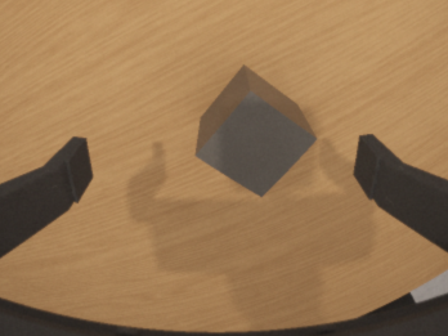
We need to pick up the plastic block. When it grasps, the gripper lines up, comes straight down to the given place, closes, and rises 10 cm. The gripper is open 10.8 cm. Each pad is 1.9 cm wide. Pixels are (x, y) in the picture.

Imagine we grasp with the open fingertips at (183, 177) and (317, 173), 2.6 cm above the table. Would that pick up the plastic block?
No.
